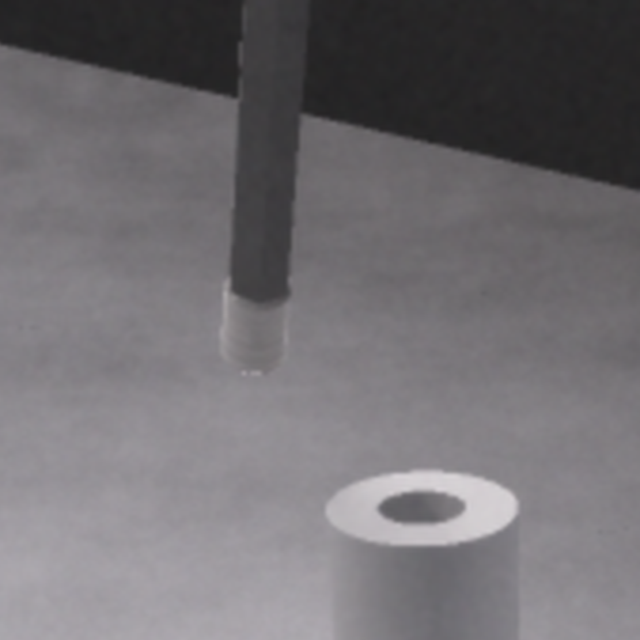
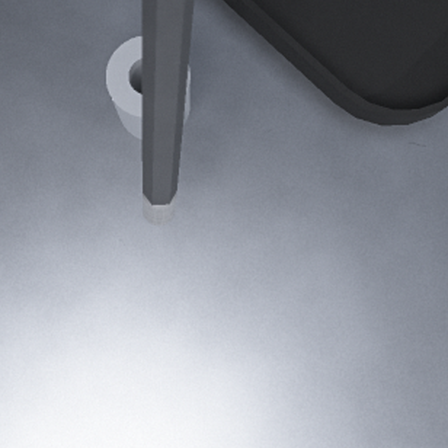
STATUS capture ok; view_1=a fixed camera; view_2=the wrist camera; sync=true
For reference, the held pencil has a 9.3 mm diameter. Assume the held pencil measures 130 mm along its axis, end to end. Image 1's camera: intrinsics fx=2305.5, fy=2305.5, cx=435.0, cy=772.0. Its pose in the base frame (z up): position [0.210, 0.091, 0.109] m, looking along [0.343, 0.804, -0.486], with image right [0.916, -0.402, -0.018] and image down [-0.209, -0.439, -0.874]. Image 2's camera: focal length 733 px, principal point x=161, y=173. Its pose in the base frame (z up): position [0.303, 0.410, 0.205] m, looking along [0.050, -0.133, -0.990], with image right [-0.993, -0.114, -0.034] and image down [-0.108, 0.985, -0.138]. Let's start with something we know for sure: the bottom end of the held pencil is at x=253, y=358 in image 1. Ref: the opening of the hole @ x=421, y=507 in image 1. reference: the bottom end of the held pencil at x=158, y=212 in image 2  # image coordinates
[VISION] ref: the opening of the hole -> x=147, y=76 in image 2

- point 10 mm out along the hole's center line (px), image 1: x=420, y=436
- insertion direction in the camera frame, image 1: [0.02, 0.87, 0.49]
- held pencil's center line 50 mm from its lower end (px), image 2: x=163, y=116
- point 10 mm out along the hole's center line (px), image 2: x=146, y=66
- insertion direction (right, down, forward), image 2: [0.03, 0.14, 0.99]
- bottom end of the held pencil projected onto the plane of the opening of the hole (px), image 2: x=160, y=214
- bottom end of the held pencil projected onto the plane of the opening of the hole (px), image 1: x=256, y=419
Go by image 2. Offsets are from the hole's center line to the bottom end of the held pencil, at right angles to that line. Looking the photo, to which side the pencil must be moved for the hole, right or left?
Left
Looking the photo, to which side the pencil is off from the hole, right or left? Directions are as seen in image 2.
Right
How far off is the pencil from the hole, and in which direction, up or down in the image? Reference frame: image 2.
41.8 mm down
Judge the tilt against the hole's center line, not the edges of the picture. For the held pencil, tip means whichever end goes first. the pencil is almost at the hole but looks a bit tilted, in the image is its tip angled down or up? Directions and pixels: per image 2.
its tip is angled down.
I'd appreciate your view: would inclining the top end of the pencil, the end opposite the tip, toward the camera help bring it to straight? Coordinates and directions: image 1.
No
